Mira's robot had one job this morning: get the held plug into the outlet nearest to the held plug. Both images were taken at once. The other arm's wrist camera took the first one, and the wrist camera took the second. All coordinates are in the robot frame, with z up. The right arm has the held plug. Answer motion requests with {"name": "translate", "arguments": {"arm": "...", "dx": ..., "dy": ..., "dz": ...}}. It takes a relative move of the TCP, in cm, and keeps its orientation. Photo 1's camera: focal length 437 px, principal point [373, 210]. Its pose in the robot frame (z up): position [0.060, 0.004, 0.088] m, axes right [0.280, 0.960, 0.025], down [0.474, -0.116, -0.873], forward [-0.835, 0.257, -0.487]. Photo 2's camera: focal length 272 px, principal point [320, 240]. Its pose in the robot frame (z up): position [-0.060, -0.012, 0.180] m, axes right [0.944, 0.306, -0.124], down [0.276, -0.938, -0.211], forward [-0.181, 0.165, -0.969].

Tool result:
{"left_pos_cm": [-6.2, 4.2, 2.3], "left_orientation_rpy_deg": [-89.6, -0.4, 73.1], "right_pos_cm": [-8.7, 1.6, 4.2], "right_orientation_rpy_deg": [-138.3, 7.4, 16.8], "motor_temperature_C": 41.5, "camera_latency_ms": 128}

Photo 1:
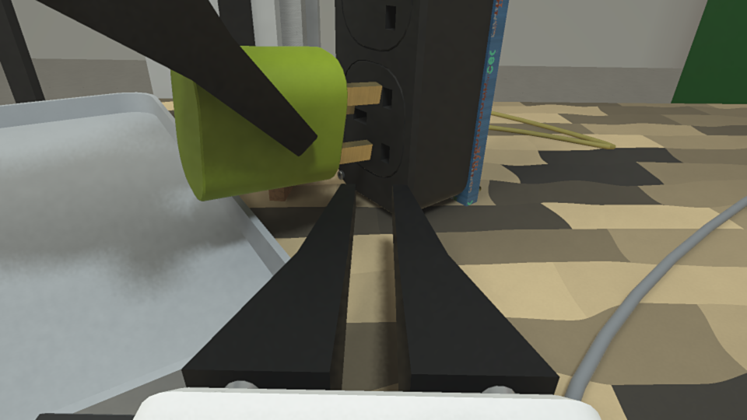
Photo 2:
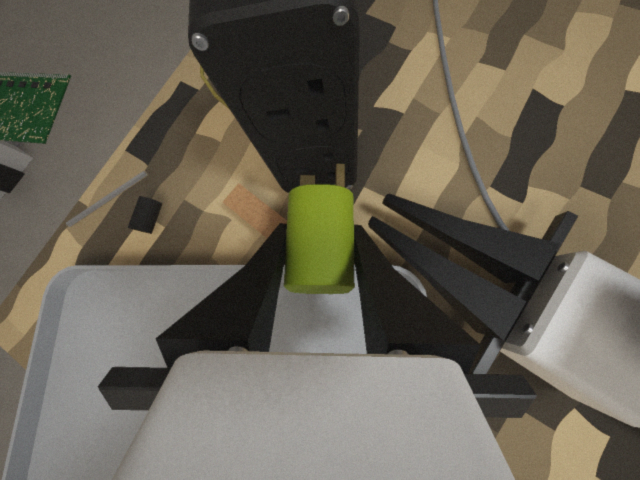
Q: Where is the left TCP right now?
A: [-6.2, 4.2, 2.3]

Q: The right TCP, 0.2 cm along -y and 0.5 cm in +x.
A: {"name": "translate", "arguments": {"arm": "right", "dx": 0.5, "dy": -0.2, "dz": 0.0}}

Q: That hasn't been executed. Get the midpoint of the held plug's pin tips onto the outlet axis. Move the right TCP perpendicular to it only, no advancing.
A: {"name": "translate", "arguments": {"arm": "right", "dx": -0.4, "dy": -0.2, "dz": -0.6}}

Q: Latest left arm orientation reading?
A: [-89.6, -0.4, 73.1]
